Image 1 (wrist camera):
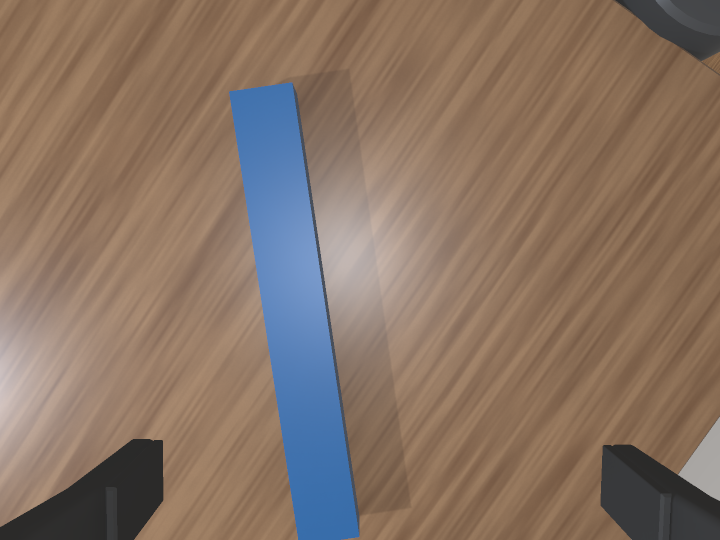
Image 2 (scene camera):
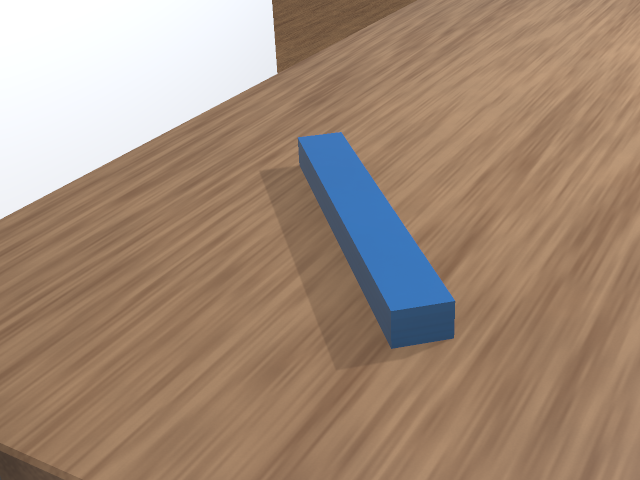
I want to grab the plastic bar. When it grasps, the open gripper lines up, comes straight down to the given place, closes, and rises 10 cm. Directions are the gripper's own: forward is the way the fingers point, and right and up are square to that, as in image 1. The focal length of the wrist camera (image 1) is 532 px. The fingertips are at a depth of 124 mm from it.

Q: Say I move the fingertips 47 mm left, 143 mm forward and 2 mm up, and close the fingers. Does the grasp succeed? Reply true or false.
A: true

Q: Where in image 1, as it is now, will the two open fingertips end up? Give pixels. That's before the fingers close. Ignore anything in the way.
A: (174, 341) and (378, 343)

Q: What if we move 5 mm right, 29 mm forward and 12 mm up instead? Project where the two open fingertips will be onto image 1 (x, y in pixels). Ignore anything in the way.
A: (219, 384) and (573, 388)

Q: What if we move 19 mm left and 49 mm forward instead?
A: (161, 404) and (475, 408)

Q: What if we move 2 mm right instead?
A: (173, 470) and (610, 474)
